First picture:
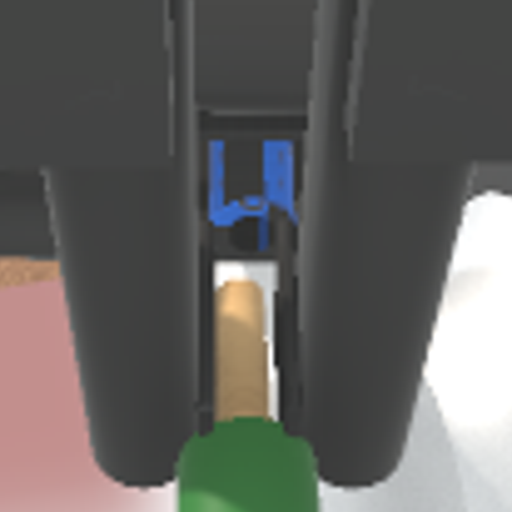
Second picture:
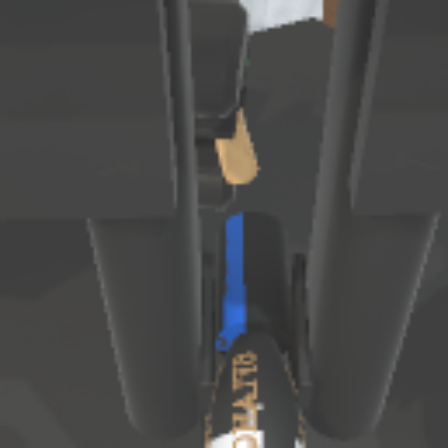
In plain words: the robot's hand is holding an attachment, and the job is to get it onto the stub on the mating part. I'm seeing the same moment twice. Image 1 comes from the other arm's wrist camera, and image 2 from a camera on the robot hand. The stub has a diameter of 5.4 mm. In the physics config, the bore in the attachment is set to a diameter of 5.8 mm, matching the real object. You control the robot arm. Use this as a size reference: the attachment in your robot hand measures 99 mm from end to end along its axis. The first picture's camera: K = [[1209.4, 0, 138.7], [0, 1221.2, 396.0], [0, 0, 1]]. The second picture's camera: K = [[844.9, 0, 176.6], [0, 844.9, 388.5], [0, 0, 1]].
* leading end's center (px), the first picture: (251, 234)
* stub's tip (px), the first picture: (239, 298)
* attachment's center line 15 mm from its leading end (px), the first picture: (250, 150)
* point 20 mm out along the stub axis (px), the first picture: (235, 202)
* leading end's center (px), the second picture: (251, 234)
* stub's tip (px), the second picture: (241, 171)
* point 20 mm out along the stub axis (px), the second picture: (267, 267)
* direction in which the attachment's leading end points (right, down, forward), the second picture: [0.04, -0.85, 0.53]
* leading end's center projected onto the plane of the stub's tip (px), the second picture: (236, 180)
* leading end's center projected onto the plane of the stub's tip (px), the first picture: (254, 293)
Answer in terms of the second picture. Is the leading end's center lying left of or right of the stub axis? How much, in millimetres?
left, 1.0 mm
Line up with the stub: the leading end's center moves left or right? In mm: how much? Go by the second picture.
right, 1.0 mm
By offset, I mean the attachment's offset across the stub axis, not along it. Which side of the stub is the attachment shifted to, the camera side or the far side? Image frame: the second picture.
The far side, 1.5 mm.
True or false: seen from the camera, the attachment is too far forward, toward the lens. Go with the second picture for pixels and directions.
False
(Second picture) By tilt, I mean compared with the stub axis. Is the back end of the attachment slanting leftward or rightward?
It slants leftward.
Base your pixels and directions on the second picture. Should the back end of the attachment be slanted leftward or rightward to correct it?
It should be slanted rightward.
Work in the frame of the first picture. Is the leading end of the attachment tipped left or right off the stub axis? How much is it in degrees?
left, 2 degrees
